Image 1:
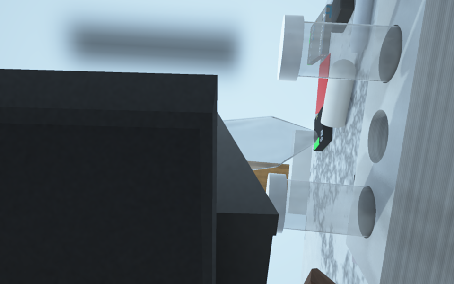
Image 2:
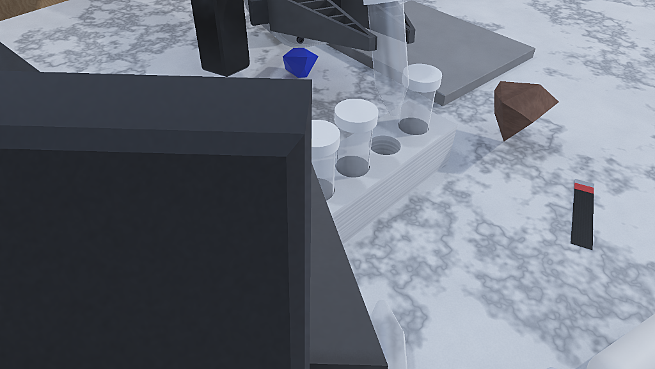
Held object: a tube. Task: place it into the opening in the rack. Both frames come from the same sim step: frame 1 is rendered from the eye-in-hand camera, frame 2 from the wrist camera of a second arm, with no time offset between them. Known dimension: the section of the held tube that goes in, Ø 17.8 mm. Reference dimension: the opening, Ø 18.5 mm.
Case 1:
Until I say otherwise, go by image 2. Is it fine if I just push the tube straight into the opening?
Not yet. Swing the tube's rear end 12° to the right and 18° toward the viewer, pivoting on its leading end. Shift the tube 3.2 mm to the left. Then push it straight in.
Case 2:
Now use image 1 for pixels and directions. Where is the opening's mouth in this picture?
[377, 136]
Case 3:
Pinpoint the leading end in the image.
[314, 136]
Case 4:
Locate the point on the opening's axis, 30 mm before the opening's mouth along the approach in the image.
[288, 129]
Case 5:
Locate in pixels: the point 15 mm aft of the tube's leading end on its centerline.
[275, 141]
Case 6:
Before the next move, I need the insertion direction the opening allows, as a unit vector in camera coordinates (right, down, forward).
[0.99, 0.08, -0.08]
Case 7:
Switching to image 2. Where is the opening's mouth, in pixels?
[384, 145]
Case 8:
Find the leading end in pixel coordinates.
[394, 115]
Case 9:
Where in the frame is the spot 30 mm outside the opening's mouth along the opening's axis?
[390, 99]
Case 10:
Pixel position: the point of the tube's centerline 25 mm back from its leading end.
[390, 68]
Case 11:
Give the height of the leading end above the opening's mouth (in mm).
20.5
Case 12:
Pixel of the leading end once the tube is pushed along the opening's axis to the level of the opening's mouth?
[390, 145]
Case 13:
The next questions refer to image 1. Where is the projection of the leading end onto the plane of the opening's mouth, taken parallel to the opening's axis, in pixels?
[373, 141]
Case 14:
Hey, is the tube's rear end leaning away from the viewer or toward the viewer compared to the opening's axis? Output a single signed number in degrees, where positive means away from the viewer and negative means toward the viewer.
-19
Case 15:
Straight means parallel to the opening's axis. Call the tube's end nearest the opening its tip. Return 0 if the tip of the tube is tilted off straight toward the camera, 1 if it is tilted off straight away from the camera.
1
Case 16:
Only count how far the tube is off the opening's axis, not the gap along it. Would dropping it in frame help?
No
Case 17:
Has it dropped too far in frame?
Yes
